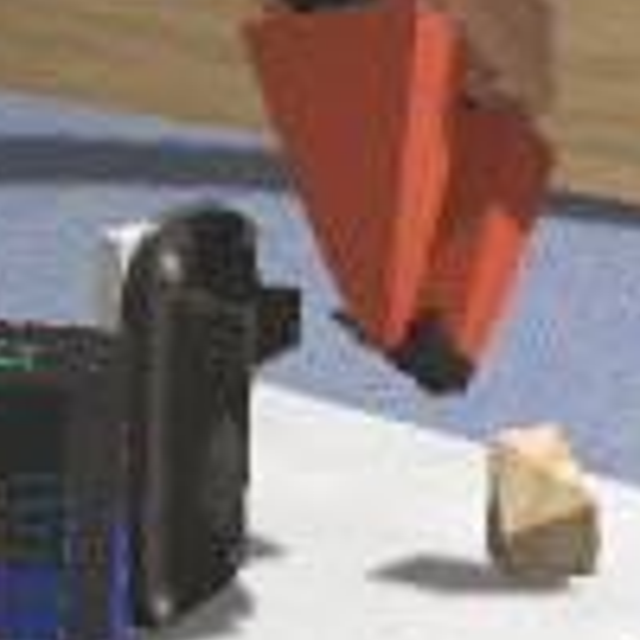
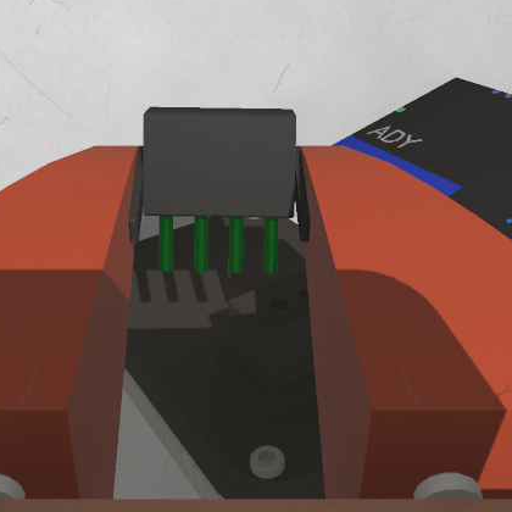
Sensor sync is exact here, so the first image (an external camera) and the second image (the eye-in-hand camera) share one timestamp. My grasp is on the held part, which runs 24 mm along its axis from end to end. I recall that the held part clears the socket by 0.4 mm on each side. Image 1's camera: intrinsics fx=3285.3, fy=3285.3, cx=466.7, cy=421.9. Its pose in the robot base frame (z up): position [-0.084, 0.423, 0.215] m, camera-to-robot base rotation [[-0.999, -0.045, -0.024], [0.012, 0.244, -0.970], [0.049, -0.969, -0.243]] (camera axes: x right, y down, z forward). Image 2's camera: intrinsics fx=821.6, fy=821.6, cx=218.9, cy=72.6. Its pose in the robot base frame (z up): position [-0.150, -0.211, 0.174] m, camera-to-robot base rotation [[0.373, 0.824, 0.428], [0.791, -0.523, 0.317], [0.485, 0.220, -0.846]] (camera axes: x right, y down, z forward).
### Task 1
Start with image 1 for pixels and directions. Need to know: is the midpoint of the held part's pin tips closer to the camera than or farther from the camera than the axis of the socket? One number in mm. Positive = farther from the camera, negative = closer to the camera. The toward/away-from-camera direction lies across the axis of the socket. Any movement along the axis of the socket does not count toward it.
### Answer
+16.5
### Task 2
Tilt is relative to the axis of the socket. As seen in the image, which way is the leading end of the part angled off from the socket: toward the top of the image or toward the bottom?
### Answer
top
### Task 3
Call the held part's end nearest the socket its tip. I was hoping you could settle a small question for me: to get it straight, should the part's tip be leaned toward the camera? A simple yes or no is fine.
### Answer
Yes
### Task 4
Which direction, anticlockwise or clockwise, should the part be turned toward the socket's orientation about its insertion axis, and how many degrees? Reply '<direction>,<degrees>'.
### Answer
anticlockwise,30
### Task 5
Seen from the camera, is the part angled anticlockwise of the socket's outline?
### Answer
No
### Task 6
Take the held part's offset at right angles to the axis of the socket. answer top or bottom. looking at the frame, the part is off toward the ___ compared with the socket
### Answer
top
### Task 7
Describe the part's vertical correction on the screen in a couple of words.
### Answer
Move it down
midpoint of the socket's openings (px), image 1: (274, 330)
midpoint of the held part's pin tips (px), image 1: (347, 326)
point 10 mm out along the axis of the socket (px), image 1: (324, 337)
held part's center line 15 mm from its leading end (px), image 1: (413, 349)
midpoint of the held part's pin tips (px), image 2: (218, 270)
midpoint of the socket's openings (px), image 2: (319, 286)
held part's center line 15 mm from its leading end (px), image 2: (219, 168)
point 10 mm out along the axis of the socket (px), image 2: (316, 229)
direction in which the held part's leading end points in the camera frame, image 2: [-0.01, 1.00, 0.08]
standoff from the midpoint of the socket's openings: 8.2 mm
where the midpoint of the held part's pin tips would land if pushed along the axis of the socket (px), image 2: (222, 319)
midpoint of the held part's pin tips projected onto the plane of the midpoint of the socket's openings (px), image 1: (307, 321)
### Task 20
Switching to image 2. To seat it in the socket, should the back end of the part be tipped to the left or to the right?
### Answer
left
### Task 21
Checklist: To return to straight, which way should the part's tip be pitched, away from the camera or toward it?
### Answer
The tip should be pitched 13° away from the camera.
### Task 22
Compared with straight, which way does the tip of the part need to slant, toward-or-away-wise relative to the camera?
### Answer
Away from the camera
